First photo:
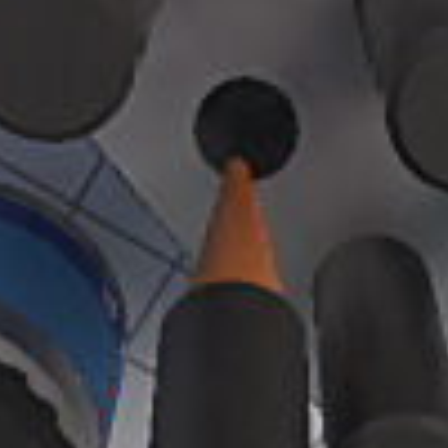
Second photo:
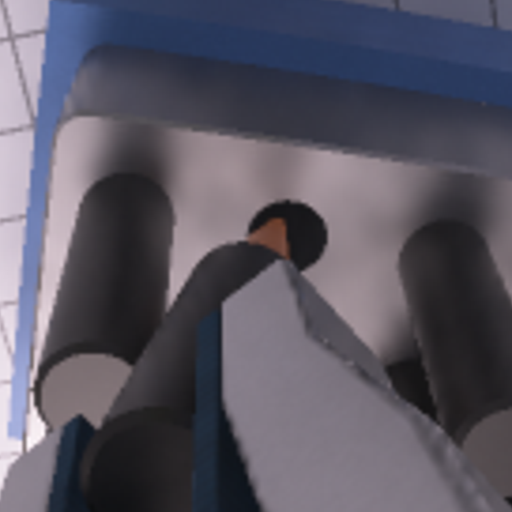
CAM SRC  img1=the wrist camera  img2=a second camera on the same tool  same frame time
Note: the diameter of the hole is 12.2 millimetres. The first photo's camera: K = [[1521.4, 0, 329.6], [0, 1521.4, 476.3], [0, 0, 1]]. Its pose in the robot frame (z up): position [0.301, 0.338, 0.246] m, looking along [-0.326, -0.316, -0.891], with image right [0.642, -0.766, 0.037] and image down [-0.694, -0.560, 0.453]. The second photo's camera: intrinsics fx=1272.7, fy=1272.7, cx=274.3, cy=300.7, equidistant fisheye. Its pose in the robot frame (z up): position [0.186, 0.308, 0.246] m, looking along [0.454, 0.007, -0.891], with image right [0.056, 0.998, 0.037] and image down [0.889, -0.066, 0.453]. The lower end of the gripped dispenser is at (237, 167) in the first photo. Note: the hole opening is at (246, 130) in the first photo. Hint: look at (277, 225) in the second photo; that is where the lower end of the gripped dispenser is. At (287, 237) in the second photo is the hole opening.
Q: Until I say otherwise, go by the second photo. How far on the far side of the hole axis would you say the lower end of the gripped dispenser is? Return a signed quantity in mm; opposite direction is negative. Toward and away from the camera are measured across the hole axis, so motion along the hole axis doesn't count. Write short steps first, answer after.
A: The second photo: tip at (277, 225), hole at (287, 237)
The first photo: tip at (237, 167), hole at (246, 130)
Let g be the gap along the axis, d the offset away from the second photo's camera, and s the offset to the right in the second photo
s ≈ -1.3 mm
In the second photo it looks -2.0 mm out along the axis: 0.41 g + 0.91 d + 0.01 s = -2.0
In the first photo it looks 4.2 mm out along the axis: 0.24 g - 0.81 d - 0.53 s = 4.2
Solving: g = 2.9 mm, d = -3.5 mm
Final answer: -3.5
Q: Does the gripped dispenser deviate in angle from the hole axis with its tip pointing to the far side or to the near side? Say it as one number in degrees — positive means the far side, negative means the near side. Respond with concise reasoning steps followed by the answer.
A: Tip at (277, 225)
50 mm back along its center line: (227, 338)
If it were straight, that would be at (294, 402)
The difference has a component of 65.7 px to the near side
At about 7.76 px/mm, that's 65.7 / 7.76 = 8.5 mm
Its back end leans asin(8.5 / 50) = 10° that way, so its tip points to the far side
Final answer: +10
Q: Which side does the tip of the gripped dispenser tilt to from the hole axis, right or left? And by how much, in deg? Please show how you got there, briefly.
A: Tip at (277, 225)
50 mm back along its center line: (227, 338)
If it were straight, that would be at (294, 402)
The difference has a component of 58.7 px left
At about 8.97 px/mm, that's 58.7 / 8.97 = 6.5 mm
Its back end leans asin(6.5 / 50) = 7° that way, so its tip points right
Final answer: right, 7°
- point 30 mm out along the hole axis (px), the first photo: (242, 206)
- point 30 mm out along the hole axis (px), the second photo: (297, 332)
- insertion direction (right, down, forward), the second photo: [-0.04, -0.45, 0.89]
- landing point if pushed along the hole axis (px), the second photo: (276, 217)
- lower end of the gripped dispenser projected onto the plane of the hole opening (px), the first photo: (237, 160)
